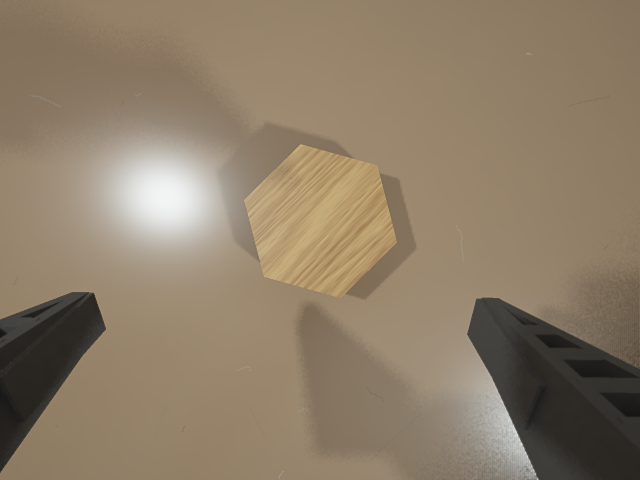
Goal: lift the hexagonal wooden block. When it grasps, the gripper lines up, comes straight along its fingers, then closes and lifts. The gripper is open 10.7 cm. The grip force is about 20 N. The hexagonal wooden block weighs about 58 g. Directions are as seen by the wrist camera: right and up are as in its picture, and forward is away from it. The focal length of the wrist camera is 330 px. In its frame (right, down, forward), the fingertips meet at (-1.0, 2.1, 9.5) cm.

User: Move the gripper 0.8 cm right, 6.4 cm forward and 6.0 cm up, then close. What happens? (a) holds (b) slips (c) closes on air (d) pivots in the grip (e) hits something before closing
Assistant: c

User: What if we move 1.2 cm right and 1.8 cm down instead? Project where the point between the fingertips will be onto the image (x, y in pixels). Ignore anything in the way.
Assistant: (326, 374)

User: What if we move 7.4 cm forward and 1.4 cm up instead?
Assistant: (300, 254)

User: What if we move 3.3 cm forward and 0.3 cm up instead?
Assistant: (294, 286)

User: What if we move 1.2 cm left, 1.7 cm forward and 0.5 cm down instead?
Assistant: (254, 318)

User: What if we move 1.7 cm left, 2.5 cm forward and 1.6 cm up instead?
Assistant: (246, 254)

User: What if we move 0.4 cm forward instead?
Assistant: (287, 310)
